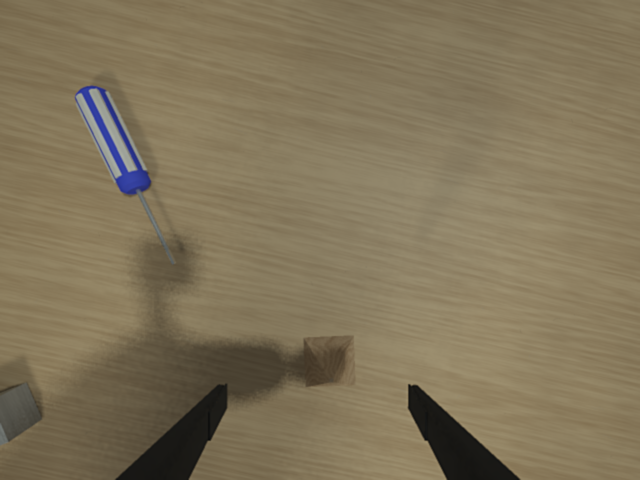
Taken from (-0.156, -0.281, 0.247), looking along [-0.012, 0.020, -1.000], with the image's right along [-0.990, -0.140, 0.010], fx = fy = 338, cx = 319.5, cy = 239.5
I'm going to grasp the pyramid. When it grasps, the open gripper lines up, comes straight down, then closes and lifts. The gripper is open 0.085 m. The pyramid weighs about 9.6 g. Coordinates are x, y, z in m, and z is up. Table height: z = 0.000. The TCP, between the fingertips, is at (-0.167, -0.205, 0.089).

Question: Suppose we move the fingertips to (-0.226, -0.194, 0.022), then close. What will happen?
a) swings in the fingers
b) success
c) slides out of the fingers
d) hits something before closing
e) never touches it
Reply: d

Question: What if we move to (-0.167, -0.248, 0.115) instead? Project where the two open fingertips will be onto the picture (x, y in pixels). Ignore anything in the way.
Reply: (225, 318) and (440, 319)

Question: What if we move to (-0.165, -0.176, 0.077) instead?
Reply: (222, 439) and (389, 439)

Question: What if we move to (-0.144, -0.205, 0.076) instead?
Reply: (188, 376) and (355, 377)

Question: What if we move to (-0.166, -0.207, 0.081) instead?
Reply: (230, 382) and (402, 382)

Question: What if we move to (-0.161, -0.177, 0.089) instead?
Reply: (207, 451) and (387, 451)

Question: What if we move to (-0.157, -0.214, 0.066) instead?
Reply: (223, 355) and (380, 356)

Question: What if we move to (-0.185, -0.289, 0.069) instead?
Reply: (292, 224) and (453, 225)

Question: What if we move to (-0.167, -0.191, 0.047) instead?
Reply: (243, 384) and (385, 384)
